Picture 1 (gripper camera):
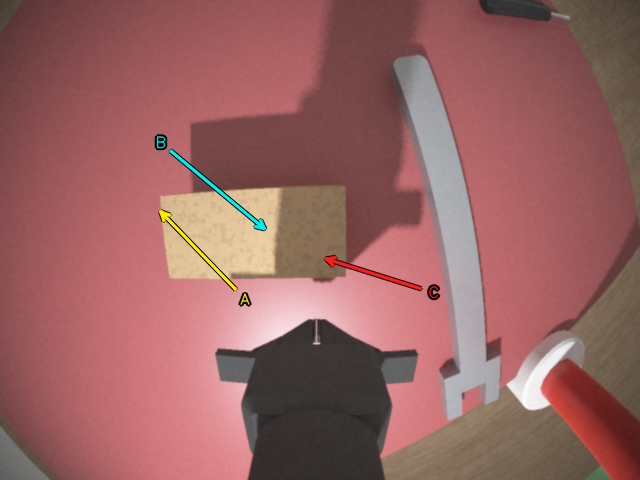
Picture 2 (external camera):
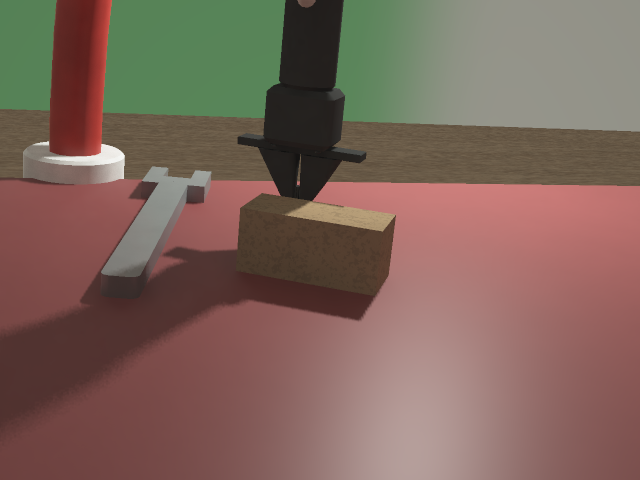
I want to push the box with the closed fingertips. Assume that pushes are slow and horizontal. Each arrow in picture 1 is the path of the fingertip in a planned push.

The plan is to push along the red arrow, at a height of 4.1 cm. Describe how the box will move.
It slides along with almost no turn.

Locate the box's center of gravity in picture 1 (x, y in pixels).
(257, 228)
